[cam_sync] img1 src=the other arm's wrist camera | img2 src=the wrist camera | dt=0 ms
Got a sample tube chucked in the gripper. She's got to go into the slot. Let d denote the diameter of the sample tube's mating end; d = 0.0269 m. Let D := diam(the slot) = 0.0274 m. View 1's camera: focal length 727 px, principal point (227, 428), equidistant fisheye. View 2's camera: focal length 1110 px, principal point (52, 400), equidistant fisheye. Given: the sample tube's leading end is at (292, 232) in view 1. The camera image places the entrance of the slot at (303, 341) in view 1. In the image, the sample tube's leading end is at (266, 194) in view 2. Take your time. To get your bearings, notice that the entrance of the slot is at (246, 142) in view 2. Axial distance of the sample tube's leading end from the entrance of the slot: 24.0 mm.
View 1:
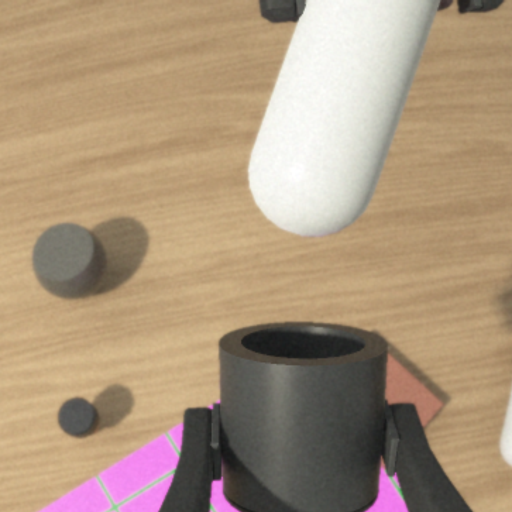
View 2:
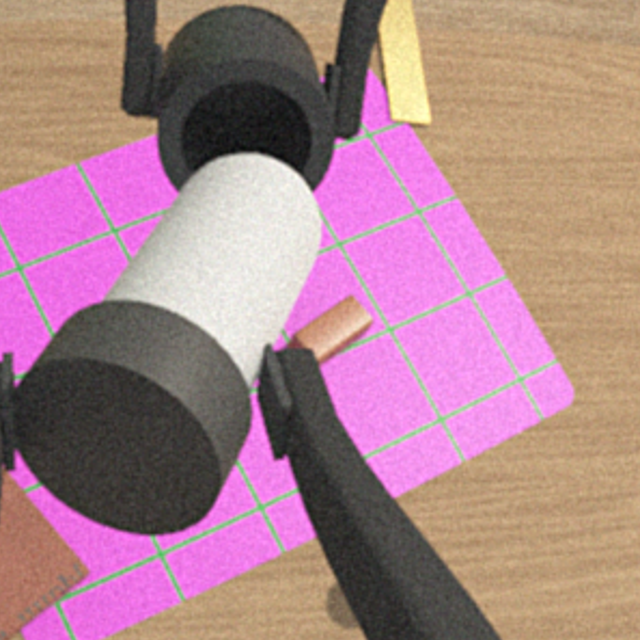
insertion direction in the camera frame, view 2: [0.10, -0.61, 0.78]
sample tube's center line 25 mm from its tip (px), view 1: (330, 122)
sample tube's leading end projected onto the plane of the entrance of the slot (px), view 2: (259, 141)
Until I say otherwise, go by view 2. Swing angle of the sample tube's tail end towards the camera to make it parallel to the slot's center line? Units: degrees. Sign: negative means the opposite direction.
0
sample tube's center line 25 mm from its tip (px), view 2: (225, 264)
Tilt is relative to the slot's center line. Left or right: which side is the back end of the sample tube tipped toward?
Left
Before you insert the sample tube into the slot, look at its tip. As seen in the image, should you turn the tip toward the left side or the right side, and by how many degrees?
The left side, 20 degrees
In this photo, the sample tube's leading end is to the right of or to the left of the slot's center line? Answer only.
right
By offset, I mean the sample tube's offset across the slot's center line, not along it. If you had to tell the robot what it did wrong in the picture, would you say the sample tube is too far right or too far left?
I'd say it's too far right.
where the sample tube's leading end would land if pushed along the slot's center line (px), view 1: (291, 342)
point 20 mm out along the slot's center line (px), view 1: (304, 250)
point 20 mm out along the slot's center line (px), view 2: (251, 186)
